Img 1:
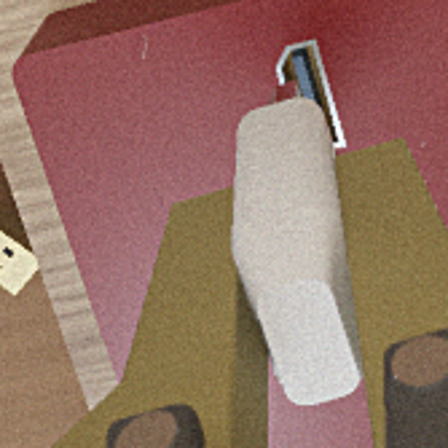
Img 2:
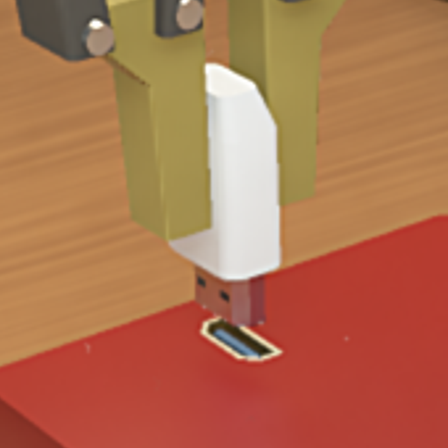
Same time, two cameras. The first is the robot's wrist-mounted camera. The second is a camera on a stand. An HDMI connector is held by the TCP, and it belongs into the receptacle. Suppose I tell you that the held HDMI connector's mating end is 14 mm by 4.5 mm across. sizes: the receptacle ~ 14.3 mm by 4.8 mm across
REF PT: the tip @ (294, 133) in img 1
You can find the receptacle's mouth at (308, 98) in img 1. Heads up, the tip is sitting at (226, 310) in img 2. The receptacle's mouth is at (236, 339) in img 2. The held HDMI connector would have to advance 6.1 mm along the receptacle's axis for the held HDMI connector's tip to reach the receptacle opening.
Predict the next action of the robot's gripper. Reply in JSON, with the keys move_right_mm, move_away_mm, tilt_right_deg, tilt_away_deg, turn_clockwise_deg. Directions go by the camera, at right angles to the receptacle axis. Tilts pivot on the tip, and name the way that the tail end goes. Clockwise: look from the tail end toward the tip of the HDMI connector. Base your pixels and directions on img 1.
{"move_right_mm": 1.8, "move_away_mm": -1.7, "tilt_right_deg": -2, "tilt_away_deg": 1, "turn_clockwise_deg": 2}

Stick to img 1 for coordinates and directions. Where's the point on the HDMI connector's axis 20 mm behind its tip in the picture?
(300, 226)

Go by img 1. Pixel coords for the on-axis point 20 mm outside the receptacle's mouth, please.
(310, 181)

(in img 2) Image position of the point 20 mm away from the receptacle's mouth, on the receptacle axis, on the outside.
(228, 220)

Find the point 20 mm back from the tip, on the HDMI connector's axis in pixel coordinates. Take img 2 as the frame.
(221, 188)

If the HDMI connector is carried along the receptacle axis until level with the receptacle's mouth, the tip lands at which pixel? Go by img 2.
(229, 347)

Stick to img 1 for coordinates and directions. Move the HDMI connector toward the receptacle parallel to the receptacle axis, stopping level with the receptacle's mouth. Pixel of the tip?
(294, 110)
